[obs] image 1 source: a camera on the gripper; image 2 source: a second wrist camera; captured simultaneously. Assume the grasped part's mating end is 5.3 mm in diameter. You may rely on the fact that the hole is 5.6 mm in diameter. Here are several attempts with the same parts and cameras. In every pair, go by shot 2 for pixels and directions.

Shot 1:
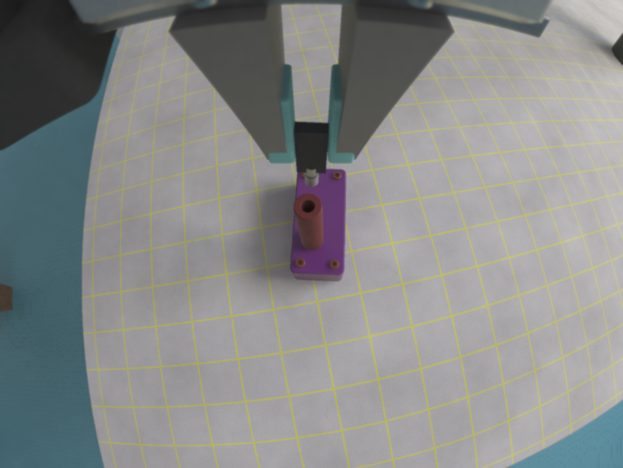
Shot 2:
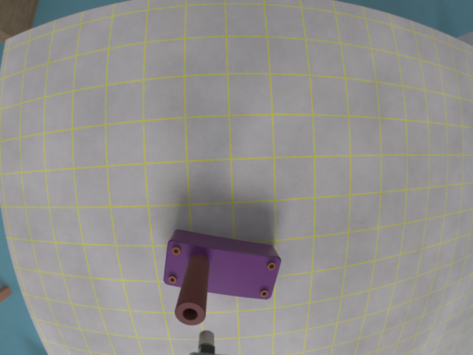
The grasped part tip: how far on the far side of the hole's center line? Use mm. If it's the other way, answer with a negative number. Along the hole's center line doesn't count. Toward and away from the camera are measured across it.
1.8
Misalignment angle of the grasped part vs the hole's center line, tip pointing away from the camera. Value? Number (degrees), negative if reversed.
-2
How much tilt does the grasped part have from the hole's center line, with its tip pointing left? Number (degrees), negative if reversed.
1
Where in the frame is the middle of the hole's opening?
(190, 314)

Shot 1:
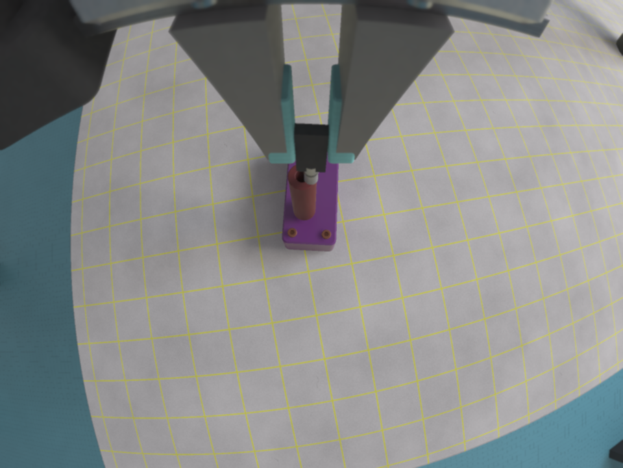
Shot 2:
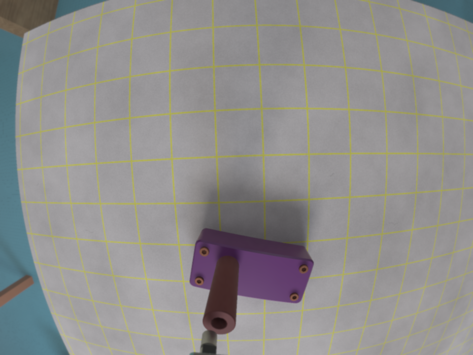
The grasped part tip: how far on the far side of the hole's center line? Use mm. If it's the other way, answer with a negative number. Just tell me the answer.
3.6
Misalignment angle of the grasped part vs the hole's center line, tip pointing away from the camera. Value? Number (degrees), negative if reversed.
0
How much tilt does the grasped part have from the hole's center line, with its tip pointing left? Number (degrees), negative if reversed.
3
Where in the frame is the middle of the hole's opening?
(219, 323)
